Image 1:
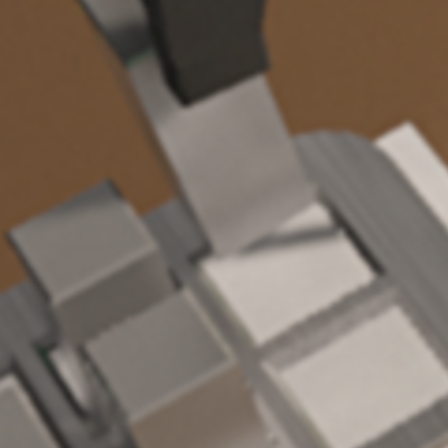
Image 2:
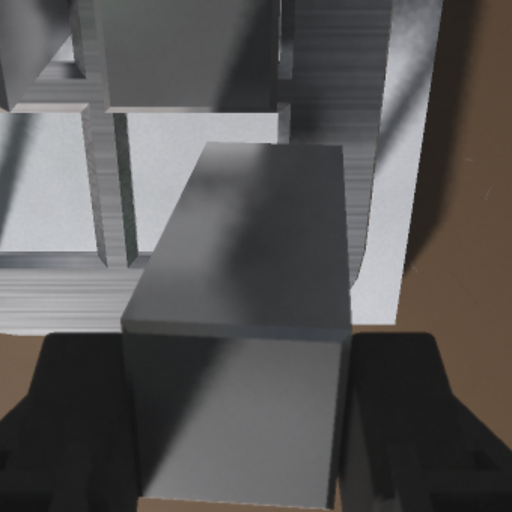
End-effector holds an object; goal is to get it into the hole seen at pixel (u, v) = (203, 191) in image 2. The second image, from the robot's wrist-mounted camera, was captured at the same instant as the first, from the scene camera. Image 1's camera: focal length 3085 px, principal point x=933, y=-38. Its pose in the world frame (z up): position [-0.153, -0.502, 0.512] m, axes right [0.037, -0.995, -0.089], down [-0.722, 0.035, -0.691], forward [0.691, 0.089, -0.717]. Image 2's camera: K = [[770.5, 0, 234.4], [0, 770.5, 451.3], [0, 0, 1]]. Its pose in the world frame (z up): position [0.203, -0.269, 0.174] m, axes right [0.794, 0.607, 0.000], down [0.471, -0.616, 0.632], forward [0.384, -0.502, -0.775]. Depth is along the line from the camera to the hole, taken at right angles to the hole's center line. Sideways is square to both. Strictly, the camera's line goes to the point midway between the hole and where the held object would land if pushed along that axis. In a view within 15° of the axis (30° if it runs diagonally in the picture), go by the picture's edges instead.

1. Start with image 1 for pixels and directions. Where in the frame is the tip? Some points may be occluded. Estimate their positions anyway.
x=244, y=198

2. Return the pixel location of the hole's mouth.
x=285, y=263

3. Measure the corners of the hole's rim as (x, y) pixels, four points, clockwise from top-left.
x=198, y=256, x=314, y=192, x=374, y=271, x=256, y=338

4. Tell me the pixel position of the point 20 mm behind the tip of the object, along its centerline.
x=218, y=143

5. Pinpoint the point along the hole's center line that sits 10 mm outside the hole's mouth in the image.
x=273, y=232

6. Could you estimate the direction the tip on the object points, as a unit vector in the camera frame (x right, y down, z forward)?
[0.08, 0.61, 0.79]

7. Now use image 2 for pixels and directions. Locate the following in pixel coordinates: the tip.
x=272, y=209

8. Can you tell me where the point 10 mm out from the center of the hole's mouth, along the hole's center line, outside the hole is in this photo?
x=201, y=213

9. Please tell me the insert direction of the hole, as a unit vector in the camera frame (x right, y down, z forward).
[0.00, -0.63, 0.78]

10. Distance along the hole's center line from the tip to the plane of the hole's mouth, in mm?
10 mm

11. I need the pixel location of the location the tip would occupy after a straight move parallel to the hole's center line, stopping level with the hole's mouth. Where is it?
x=270, y=188

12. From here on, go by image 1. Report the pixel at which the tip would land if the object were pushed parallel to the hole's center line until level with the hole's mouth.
x=256, y=228

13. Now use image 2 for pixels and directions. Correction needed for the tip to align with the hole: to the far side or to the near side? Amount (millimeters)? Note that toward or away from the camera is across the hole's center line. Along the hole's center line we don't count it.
1 mm to the far side

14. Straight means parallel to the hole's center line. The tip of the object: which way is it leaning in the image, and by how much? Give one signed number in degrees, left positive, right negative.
-6°

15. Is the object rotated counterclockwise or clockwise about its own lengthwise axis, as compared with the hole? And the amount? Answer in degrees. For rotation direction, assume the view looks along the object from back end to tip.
0°

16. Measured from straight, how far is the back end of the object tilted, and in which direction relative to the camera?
3°, toward the camera

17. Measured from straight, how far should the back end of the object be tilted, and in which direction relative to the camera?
3°, away from the camera

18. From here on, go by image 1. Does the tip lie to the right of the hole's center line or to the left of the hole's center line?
Left

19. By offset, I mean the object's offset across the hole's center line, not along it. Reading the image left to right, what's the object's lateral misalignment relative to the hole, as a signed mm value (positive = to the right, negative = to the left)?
-3 mm
